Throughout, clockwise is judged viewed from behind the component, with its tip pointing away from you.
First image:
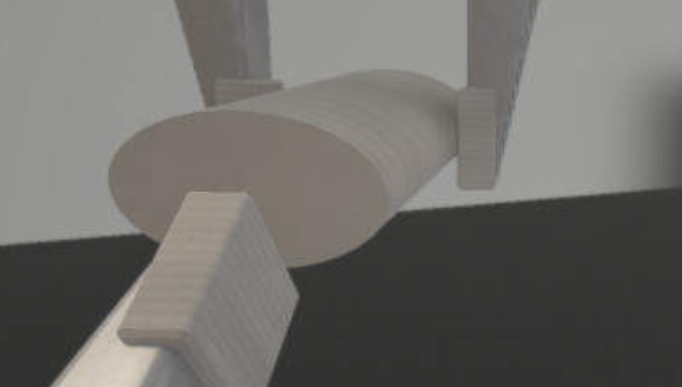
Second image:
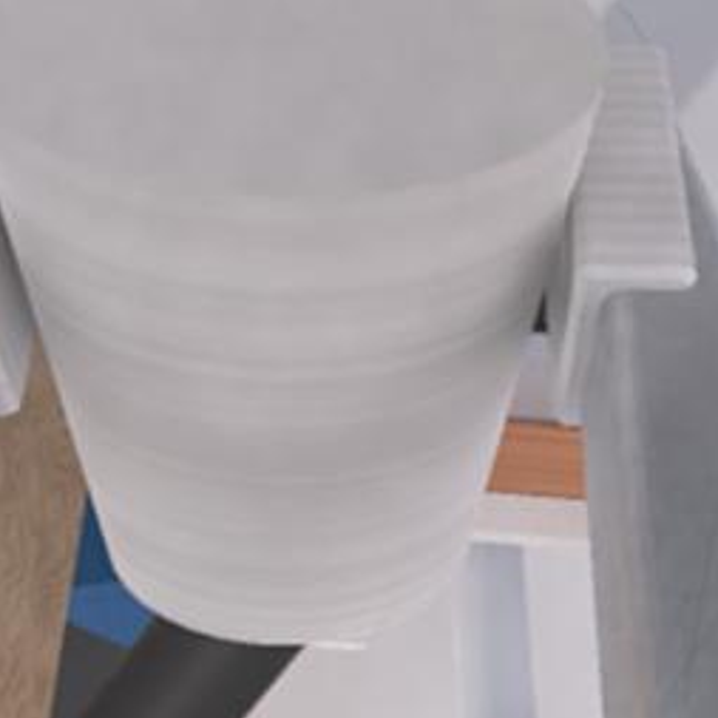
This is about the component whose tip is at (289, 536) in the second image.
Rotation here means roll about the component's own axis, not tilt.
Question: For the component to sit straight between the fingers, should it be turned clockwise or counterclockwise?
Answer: Clockwise
